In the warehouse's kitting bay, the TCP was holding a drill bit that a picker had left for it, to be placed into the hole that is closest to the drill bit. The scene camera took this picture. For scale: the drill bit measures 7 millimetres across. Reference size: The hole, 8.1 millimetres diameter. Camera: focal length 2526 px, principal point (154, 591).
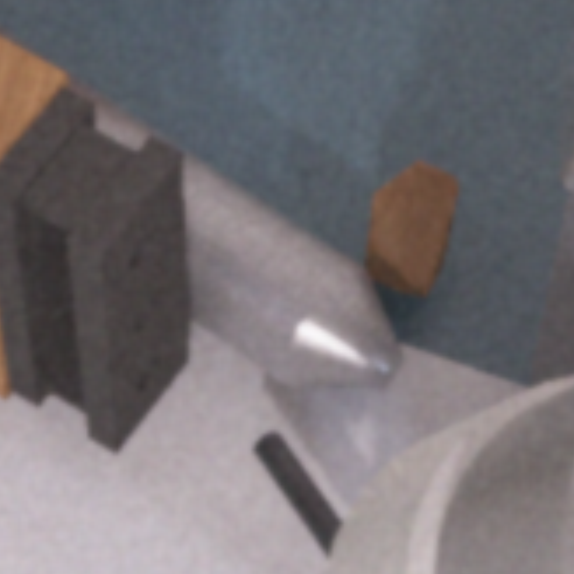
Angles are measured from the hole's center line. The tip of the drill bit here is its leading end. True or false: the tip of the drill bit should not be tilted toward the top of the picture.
True

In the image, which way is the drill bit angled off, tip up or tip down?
Tip up

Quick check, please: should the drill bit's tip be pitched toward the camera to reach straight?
Yes
